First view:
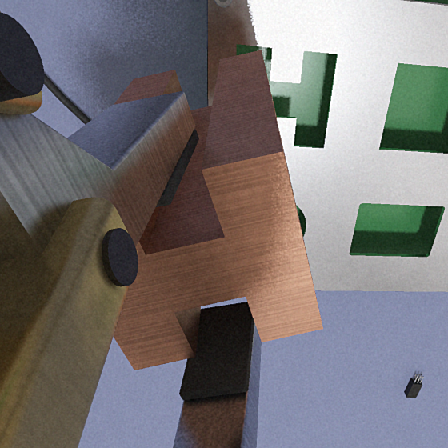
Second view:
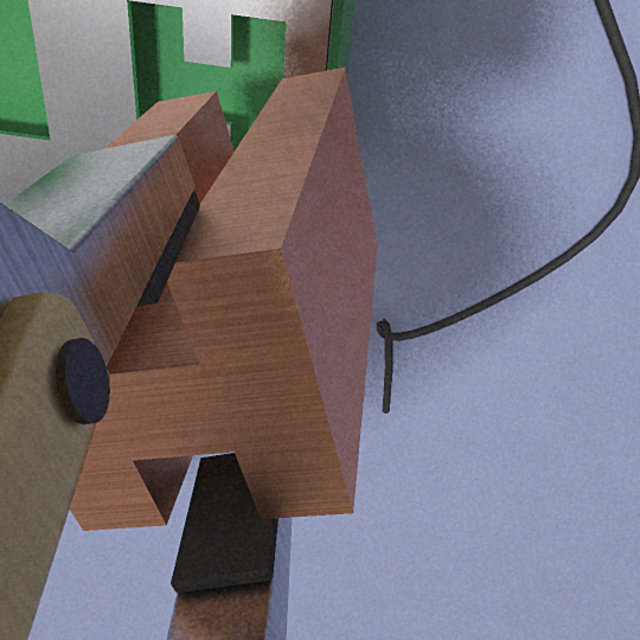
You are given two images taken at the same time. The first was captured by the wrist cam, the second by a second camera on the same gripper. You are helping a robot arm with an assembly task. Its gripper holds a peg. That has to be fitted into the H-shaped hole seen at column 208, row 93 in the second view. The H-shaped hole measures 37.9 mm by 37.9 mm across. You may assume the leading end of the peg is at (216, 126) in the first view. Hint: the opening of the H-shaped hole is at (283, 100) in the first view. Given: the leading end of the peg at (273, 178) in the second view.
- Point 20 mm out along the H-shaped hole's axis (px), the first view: (288, 116)
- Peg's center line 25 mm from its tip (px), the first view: (212, 160)
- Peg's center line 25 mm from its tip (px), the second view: (248, 232)
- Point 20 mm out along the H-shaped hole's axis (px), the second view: (185, 117)
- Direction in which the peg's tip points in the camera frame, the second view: [0.08, -0.58, 0.81]
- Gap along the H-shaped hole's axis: 42.1 mm
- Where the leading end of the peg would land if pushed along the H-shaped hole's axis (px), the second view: (302, 117)
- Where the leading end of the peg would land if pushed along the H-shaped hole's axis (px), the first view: (221, 88)
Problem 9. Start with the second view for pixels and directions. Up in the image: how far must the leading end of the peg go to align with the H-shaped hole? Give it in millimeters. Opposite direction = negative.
5.3
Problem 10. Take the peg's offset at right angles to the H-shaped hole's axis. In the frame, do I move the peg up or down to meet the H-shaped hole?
up
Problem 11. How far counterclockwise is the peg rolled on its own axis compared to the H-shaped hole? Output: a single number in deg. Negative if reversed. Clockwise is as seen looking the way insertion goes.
17.1
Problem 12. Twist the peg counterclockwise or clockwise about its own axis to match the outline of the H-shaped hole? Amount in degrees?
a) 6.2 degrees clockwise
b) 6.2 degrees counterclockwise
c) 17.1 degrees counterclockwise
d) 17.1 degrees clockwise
d
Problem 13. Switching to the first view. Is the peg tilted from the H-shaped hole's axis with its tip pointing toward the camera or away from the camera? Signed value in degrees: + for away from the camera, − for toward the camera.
0.0
